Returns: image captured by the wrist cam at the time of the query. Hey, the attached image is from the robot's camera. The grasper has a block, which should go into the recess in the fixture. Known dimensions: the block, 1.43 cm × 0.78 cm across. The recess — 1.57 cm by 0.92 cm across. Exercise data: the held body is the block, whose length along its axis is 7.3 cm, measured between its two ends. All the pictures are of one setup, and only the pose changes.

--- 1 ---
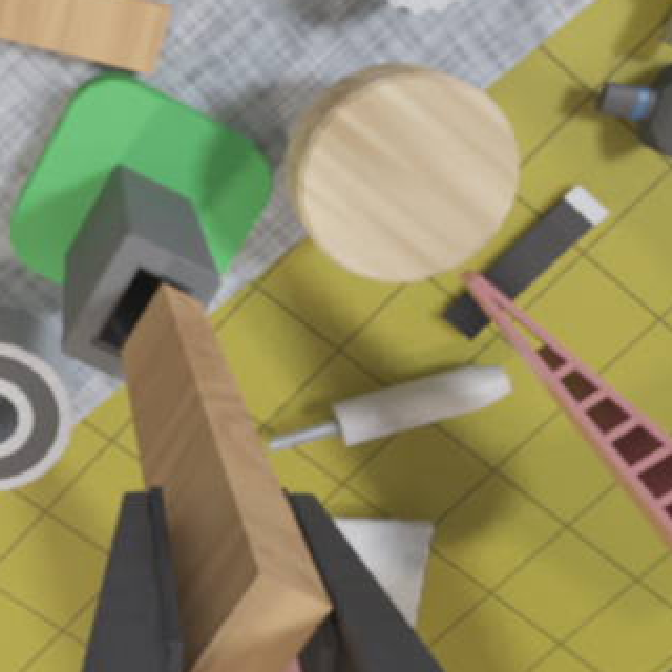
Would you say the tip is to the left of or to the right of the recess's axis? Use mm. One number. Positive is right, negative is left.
3.2
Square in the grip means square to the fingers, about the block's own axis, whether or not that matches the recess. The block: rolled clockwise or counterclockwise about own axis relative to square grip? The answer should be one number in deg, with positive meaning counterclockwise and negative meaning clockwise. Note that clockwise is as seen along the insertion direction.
-29
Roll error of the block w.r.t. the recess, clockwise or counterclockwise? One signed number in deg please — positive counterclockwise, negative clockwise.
-2
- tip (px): (161, 327)

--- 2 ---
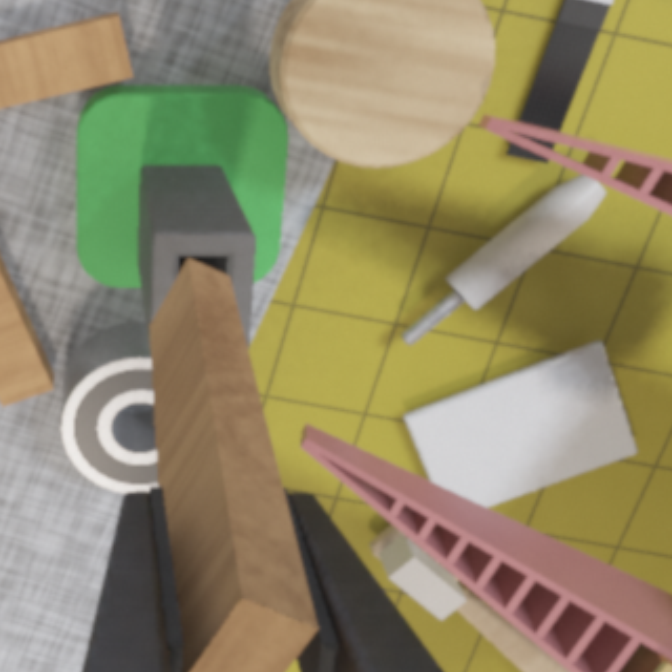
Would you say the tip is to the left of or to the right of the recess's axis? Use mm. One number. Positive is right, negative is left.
-2.5
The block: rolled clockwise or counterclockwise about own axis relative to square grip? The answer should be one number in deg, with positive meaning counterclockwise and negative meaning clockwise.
-25
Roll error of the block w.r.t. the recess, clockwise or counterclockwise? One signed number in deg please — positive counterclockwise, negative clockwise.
-25
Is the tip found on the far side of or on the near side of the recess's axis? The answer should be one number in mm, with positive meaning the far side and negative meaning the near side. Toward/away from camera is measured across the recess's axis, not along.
-8.6
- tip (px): (189, 301)

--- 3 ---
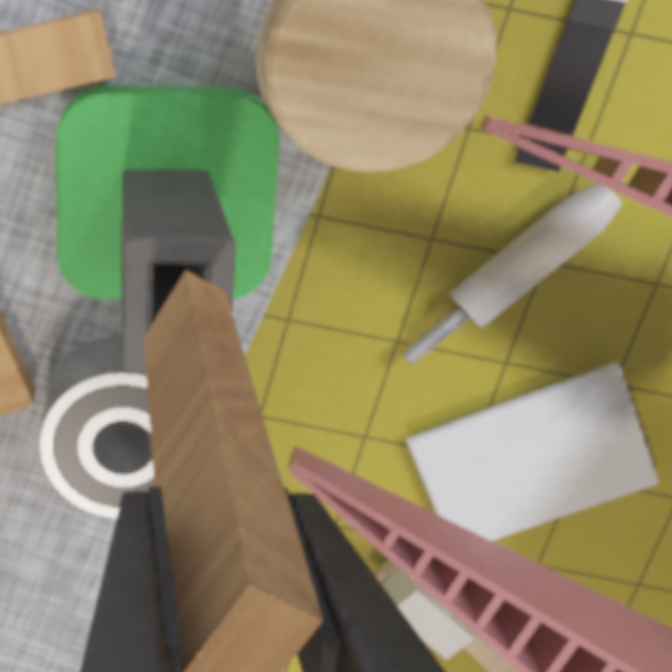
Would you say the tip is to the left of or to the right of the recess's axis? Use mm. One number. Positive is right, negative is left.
0.8
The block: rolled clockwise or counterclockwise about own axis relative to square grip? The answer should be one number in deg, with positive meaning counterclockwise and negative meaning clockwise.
-28
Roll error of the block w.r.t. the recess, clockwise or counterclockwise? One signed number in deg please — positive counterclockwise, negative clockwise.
-28
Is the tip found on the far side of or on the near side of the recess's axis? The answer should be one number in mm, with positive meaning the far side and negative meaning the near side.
-1.7
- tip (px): (184, 315)

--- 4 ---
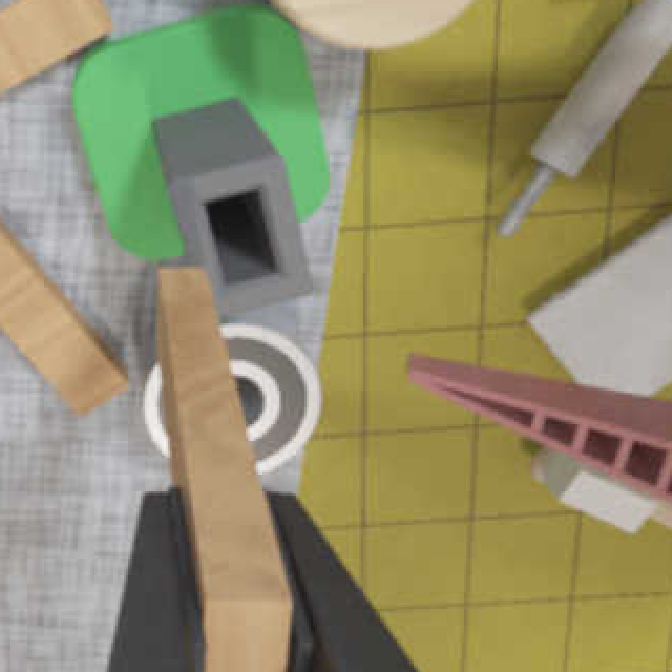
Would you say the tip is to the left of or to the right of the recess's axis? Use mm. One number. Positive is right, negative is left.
-13.2
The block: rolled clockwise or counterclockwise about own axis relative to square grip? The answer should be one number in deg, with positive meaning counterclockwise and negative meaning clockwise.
0
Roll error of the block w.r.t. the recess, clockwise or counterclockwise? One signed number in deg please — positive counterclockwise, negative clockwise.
-16
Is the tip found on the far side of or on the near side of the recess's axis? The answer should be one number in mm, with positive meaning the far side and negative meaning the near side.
8.0
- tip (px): (180, 306)

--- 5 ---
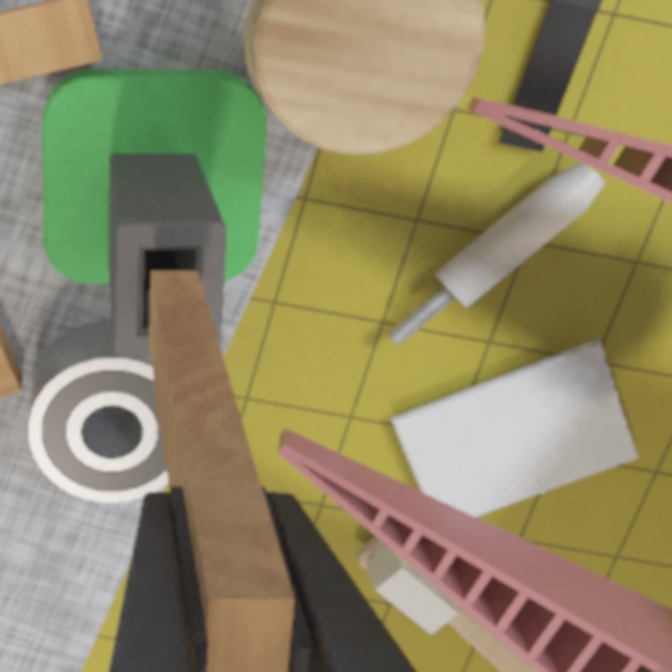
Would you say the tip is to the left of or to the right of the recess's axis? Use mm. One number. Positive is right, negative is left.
0.0
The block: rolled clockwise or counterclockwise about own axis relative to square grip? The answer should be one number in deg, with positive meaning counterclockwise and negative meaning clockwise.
0
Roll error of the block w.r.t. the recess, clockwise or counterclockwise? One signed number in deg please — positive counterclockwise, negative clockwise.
0
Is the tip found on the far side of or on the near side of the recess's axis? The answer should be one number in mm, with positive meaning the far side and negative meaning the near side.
0.0
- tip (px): (173, 309)

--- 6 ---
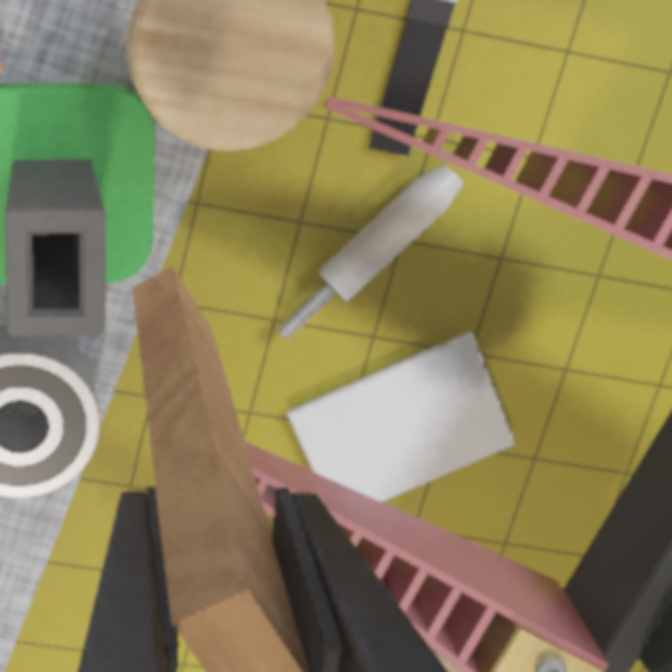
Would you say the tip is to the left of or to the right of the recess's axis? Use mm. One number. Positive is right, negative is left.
19.2
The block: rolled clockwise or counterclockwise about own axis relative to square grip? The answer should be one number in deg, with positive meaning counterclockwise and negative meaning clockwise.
31
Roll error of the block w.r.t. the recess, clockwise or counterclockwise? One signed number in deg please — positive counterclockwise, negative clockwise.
31
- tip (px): (172, 309)

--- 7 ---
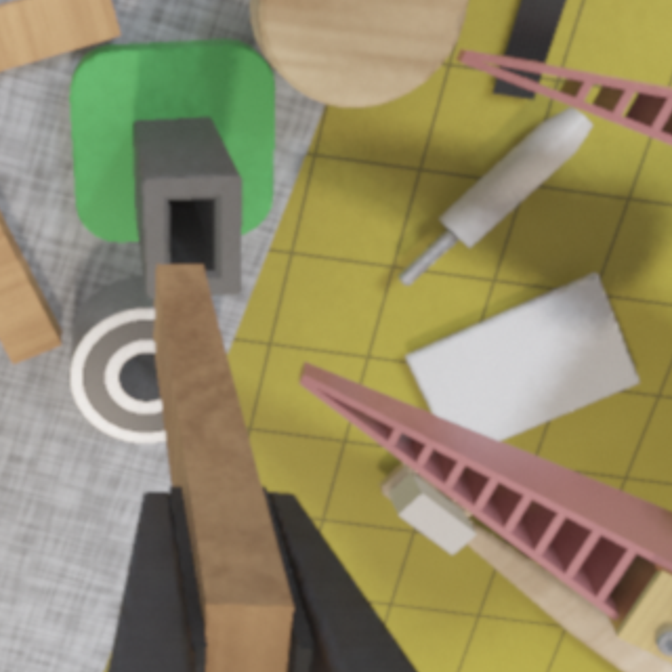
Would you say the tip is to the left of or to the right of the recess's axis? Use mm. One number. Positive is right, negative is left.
-5.4
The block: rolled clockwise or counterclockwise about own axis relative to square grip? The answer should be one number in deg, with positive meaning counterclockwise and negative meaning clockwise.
0
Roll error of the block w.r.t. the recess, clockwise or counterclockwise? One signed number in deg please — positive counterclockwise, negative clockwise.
-3
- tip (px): (177, 302)

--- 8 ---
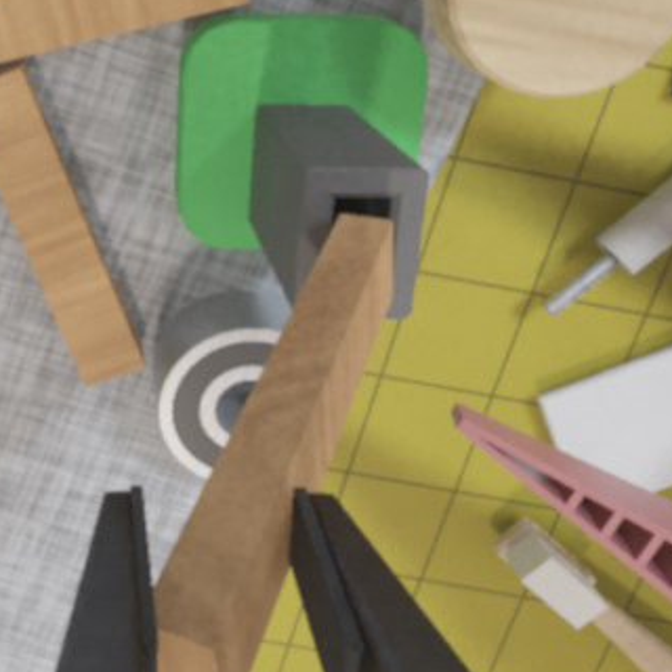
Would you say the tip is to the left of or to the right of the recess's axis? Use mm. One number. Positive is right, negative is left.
0.0
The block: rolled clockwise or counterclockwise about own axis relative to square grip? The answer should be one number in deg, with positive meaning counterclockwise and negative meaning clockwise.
11
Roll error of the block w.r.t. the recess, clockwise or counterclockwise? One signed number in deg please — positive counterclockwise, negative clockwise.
7
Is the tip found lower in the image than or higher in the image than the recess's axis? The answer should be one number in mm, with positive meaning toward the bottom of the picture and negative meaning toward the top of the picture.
0.0
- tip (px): (366, 255)
